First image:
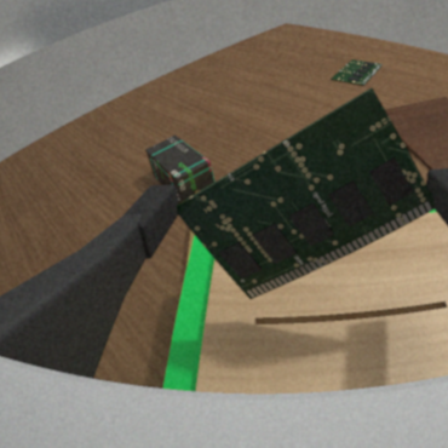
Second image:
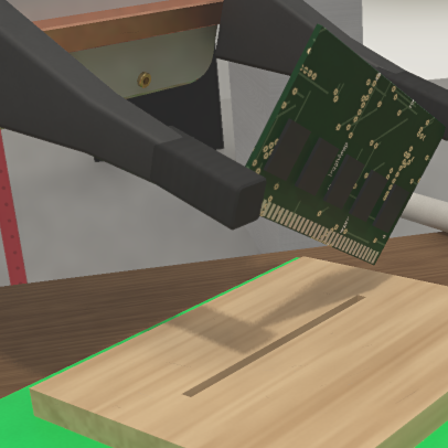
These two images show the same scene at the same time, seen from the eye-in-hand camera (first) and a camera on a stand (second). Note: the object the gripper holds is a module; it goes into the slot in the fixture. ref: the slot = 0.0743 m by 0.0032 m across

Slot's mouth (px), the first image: (353, 316)
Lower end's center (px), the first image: (338, 258)
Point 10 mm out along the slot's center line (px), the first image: (355, 302)
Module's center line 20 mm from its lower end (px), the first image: (306, 213)
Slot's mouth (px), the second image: (282, 340)
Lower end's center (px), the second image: (309, 237)
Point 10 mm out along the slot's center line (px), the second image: (280, 306)
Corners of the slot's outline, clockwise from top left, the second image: (181, 393), (357, 295), (366, 297), (191, 397)
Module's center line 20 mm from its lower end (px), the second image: (346, 167)
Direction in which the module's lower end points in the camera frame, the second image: [-0.46, 0.88, 0.13]
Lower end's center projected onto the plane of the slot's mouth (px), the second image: (314, 338)
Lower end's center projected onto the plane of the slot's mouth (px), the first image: (336, 303)

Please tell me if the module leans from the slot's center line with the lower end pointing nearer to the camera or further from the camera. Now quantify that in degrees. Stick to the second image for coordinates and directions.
15° nearer

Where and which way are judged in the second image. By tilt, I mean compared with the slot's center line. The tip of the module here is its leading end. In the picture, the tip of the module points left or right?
left

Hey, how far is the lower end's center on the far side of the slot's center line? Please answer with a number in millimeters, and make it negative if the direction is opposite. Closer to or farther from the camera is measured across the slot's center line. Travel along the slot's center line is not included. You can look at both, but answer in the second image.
0.6

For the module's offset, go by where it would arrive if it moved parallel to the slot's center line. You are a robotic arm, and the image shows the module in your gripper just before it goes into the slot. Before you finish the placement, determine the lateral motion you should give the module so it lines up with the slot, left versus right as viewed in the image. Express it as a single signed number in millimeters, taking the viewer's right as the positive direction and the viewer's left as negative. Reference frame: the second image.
-8.6 mm

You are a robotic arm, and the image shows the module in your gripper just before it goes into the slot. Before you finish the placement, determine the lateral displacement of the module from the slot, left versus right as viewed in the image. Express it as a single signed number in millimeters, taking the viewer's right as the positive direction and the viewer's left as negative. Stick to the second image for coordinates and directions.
+8.6 mm

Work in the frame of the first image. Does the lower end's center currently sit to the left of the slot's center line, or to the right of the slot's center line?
Left
